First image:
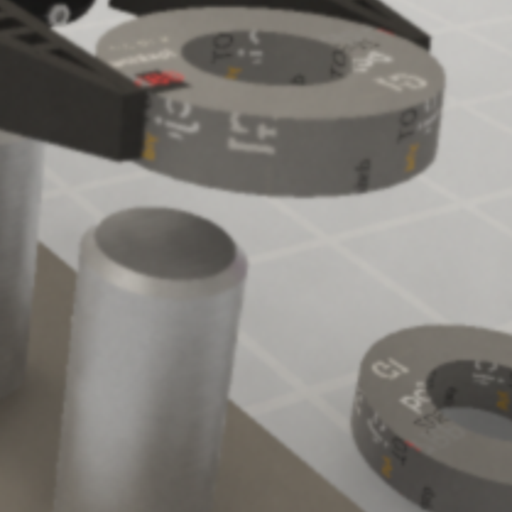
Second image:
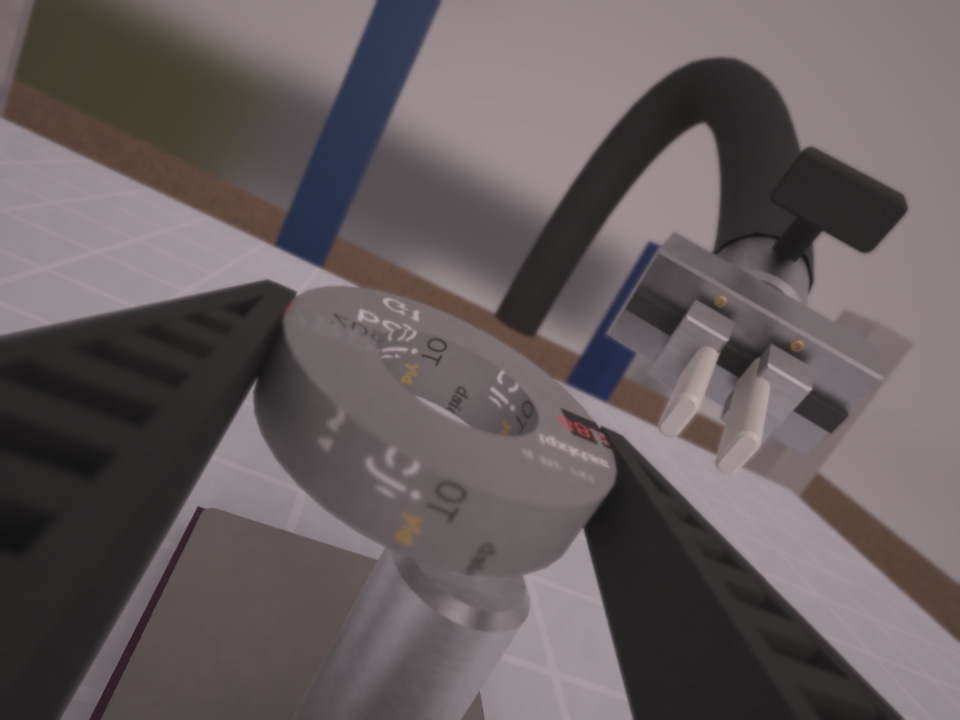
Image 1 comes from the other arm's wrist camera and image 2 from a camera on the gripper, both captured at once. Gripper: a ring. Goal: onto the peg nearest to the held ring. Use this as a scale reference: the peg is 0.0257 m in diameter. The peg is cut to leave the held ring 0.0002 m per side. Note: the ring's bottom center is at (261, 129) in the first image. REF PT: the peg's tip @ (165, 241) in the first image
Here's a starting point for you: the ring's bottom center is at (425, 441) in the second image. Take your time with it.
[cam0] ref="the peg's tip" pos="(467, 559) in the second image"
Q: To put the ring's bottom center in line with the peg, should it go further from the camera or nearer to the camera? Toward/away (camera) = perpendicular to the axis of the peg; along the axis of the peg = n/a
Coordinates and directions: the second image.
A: Further
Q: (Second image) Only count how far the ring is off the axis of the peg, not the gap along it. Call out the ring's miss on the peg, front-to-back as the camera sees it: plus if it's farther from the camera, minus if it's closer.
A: -4.5 mm
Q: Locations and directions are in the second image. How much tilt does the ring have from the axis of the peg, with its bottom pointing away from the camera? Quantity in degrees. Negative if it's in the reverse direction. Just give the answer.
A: 5
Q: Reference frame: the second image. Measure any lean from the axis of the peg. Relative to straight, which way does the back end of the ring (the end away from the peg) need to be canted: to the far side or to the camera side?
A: Far side
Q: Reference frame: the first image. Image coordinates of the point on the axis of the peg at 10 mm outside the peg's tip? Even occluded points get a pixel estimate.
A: (172, 183)
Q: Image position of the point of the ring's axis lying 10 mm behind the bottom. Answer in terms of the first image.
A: (266, 67)
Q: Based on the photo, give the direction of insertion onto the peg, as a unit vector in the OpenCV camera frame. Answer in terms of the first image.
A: [-0.06, 0.93, 0.37]
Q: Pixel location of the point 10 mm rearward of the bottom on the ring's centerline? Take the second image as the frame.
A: (455, 388)
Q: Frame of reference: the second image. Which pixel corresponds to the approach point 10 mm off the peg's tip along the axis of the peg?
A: (495, 511)
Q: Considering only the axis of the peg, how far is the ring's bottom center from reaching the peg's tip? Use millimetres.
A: 16.5 mm
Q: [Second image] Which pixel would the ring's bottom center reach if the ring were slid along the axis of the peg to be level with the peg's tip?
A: (380, 525)
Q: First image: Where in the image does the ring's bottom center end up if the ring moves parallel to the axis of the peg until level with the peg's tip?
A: (247, 223)
